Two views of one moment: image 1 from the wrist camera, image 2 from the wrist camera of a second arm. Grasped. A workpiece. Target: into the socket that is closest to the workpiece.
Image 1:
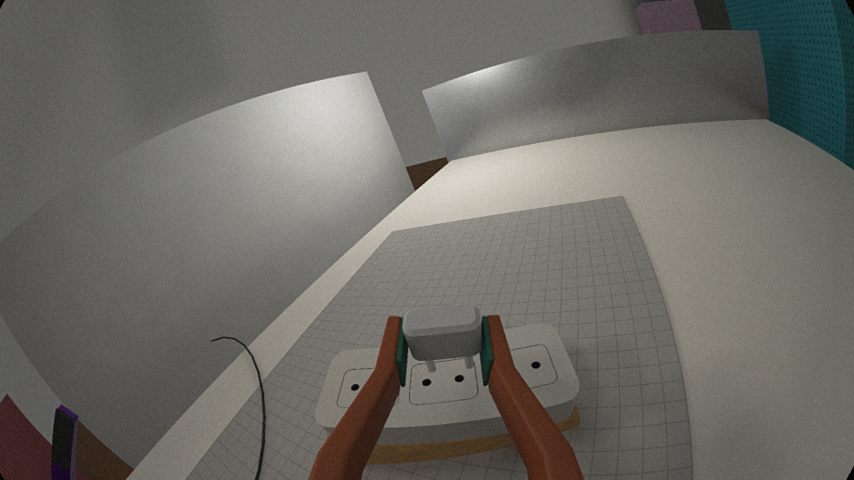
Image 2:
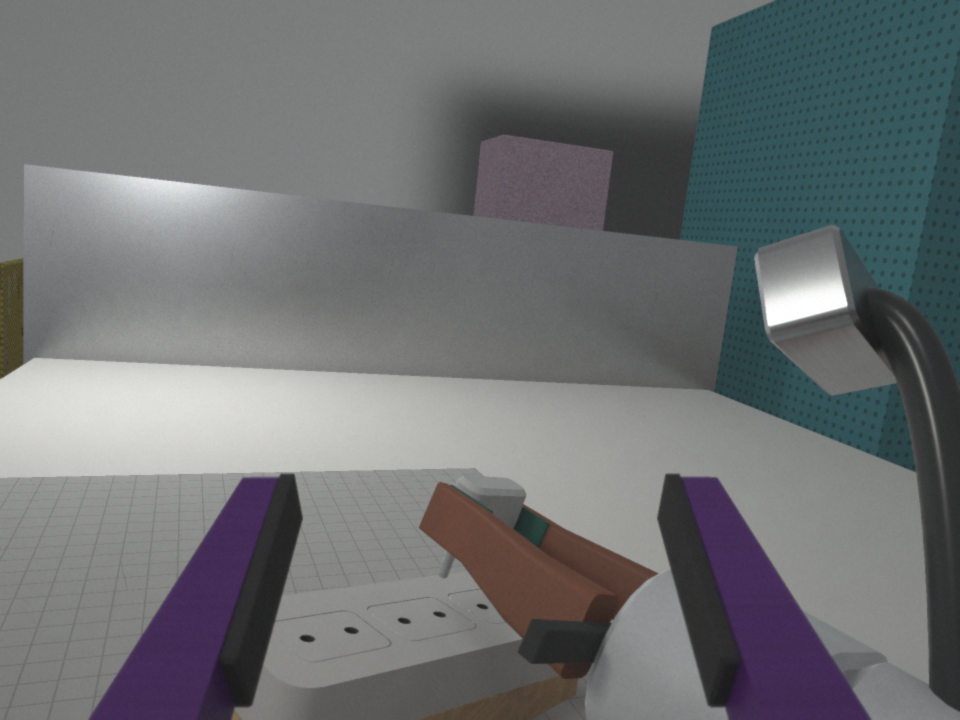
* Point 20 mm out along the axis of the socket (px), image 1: (436, 358)

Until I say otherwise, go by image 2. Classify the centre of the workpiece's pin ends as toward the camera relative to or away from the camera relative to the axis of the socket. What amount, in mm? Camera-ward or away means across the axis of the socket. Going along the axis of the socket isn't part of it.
Toward, 0.4 mm
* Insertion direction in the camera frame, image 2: [-0.21, 0.98, 0.06]
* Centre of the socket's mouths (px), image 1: (442, 380)
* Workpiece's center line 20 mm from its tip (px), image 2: (476, 530)
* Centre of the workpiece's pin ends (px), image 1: (450, 367)

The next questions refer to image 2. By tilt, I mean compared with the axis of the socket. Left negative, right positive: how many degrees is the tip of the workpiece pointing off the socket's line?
-8°

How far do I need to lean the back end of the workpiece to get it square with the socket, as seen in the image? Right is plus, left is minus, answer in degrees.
-8°

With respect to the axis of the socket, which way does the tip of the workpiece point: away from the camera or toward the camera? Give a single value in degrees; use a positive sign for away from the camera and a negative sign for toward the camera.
5
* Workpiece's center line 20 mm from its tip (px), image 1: (446, 346)

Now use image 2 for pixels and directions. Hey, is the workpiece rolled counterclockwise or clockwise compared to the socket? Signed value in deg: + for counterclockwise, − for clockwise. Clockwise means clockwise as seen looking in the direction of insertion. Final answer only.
-1
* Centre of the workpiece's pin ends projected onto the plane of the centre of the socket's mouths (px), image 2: (448, 623)
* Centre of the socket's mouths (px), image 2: (422, 617)
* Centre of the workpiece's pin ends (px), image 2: (459, 574)
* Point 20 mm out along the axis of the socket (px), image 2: (432, 570)
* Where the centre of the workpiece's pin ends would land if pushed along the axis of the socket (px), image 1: (456, 390)
